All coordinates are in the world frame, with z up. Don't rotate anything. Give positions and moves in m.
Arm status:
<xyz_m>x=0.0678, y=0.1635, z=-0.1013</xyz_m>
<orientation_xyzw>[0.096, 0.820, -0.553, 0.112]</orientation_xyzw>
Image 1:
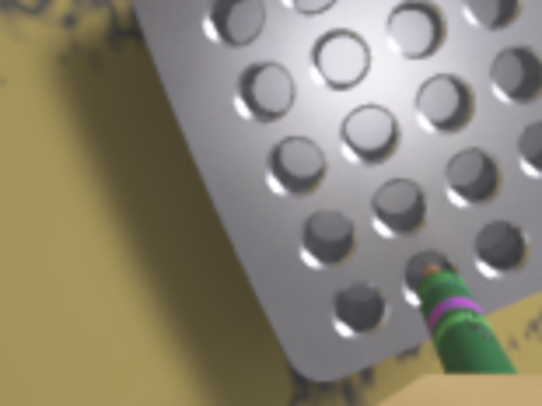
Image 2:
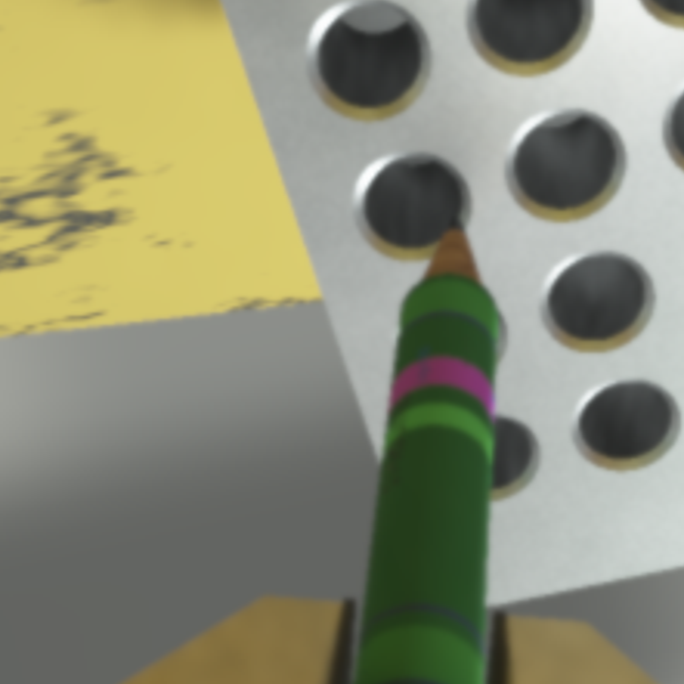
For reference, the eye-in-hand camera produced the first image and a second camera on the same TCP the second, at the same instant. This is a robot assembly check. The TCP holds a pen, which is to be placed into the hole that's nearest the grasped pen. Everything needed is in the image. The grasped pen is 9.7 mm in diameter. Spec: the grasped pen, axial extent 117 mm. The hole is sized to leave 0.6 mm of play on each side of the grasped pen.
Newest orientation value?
[0.096, 0.820, -0.553, 0.112]
